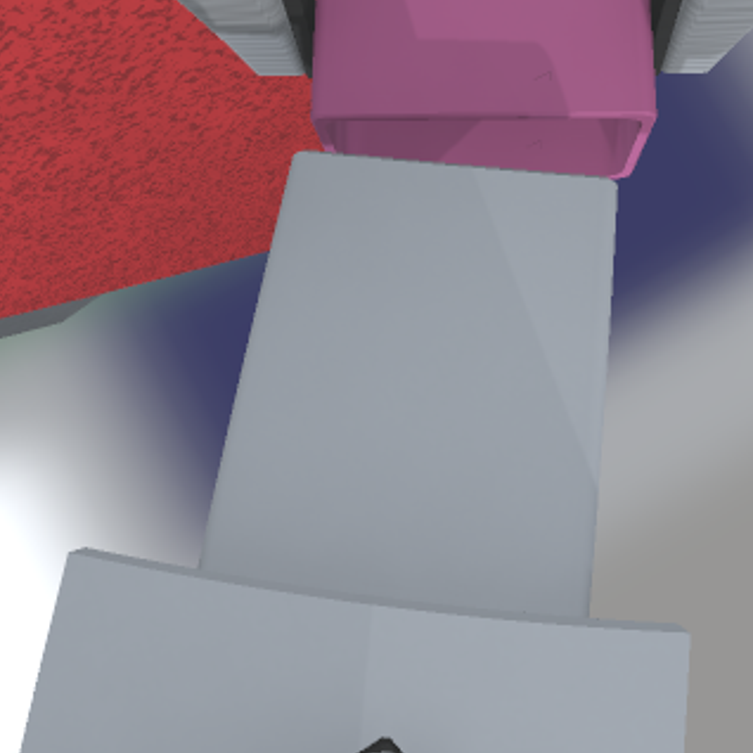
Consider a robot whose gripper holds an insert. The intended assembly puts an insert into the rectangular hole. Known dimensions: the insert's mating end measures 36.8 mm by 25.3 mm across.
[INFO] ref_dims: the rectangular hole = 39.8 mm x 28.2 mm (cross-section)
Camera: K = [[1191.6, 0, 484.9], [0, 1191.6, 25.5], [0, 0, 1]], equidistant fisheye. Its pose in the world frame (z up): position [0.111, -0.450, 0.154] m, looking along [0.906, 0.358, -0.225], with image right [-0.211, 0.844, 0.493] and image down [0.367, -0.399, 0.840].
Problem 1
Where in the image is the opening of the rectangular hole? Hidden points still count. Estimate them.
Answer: [483, 151]

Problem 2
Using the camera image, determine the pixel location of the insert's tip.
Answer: [456, 218]

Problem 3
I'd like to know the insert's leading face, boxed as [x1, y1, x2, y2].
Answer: [302, 149, 609, 278]

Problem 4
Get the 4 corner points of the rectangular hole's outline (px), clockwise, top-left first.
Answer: [322, 120], [645, 118], [620, 176], [347, 178]

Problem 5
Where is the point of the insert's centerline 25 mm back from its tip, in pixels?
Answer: [428, 409]

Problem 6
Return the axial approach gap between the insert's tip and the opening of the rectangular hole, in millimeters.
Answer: 12.2

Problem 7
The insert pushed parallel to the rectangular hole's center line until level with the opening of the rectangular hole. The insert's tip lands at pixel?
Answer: [456, 121]

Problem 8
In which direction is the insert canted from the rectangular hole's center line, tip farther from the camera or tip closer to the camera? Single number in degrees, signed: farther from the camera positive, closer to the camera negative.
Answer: 19

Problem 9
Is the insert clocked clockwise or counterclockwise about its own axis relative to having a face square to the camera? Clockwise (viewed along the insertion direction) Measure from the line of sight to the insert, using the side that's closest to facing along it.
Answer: Counterclockwise

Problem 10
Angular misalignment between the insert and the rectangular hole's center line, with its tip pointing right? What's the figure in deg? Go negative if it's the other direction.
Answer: 7

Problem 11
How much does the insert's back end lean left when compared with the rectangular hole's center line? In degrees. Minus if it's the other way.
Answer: 7

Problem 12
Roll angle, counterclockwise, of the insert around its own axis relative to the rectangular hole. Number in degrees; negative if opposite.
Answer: 1

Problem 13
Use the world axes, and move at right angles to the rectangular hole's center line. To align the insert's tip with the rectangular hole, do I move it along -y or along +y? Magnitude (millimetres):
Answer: 5.3 mm +y

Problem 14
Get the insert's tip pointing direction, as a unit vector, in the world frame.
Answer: [0.30, 0.62, -0.72]

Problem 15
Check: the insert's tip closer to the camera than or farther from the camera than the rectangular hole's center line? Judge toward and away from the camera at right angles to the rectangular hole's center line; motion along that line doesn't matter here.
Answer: Closer

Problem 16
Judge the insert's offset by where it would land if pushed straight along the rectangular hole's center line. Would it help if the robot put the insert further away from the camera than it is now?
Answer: Yes

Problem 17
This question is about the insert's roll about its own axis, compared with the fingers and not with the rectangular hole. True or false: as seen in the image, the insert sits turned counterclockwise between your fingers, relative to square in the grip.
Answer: True

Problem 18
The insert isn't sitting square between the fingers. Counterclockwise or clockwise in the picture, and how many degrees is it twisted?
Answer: Counterclockwise, 2°

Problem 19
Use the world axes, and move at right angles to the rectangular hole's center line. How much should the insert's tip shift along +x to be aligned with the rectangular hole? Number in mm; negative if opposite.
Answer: 12.3

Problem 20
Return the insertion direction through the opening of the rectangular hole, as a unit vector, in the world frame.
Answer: [0.00, 0.50, -0.87]
